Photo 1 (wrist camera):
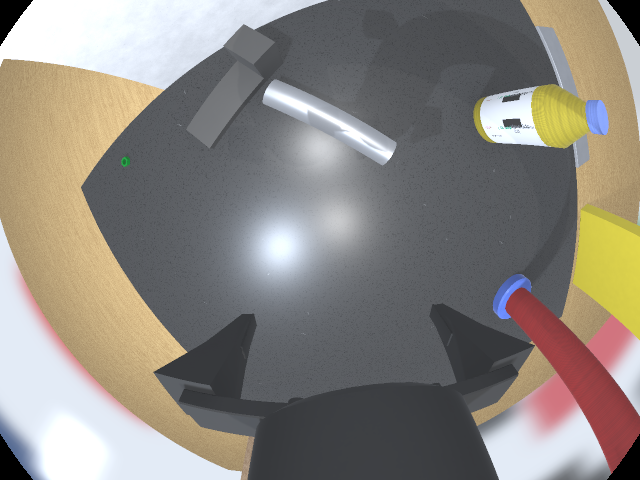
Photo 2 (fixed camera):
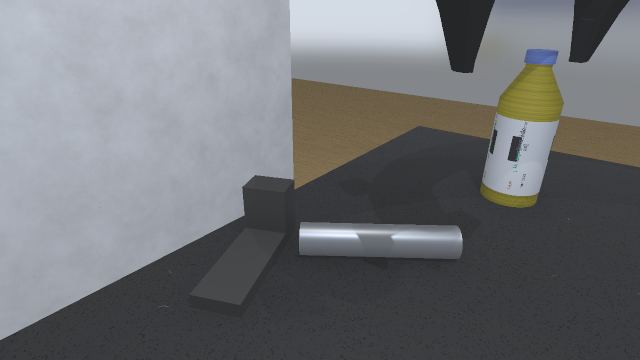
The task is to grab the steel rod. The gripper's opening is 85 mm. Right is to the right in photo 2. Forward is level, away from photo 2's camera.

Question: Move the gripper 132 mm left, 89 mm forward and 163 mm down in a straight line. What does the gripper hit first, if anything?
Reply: The steel rod
